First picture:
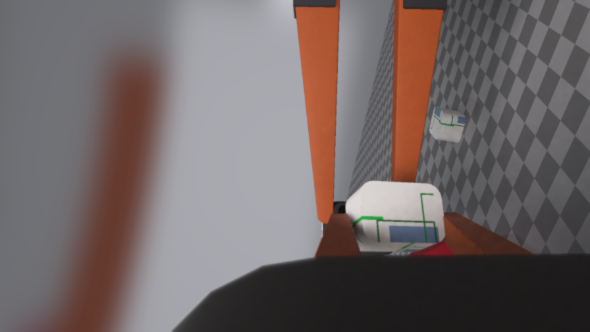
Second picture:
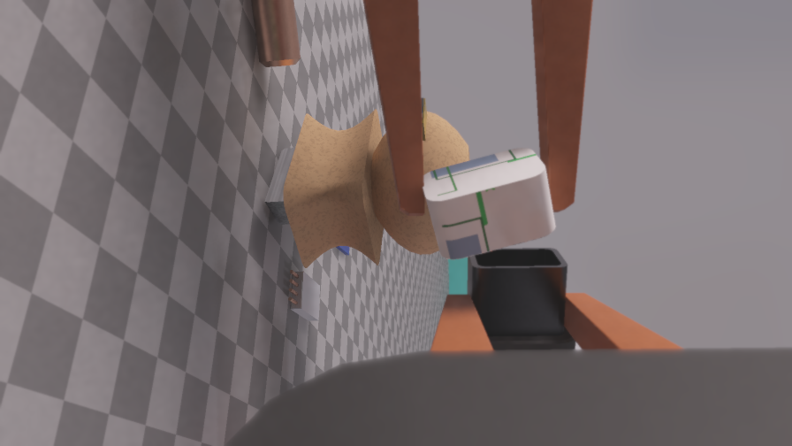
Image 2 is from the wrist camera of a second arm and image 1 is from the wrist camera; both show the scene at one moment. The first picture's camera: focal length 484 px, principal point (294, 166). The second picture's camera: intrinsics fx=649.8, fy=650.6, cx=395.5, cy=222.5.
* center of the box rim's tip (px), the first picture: (365, 223)
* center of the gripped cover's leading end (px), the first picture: (384, 223)
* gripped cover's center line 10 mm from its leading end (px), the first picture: (396, 216)
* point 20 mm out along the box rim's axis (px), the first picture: (372, 218)
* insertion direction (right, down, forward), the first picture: [0.03, 0.20, 0.98]
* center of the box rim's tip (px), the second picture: (516, 257)
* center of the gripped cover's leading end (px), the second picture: (493, 230)
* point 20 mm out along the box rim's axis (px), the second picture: (519, 179)
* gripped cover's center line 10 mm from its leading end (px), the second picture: (485, 194)
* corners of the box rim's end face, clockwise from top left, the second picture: (467, 248), (555, 247), (569, 267), (472, 268)
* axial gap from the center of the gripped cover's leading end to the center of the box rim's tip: 7.0 mm
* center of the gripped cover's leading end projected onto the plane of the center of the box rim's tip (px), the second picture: (492, 257)
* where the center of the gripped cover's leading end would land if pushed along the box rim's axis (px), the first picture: (381, 225)

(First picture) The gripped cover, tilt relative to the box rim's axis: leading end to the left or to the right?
left

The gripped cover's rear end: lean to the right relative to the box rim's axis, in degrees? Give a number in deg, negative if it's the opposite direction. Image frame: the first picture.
14.0

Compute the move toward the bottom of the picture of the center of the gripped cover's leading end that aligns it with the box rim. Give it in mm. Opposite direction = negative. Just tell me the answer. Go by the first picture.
-0.4

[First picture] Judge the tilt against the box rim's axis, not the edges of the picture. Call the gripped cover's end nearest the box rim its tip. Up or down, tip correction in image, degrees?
Up 8.8°

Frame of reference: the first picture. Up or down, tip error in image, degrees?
Down 8.8°

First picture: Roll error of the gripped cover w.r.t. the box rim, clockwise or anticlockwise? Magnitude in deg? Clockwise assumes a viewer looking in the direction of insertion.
anticlockwise, 2.9 deg

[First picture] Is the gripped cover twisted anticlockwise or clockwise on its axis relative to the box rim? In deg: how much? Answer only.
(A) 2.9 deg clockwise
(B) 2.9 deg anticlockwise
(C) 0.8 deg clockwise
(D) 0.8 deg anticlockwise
B

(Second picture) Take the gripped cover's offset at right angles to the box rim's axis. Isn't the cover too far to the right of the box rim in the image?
No

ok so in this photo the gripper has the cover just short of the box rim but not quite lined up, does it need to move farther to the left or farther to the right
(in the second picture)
farther to the right

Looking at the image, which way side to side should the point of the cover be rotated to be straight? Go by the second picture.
Left
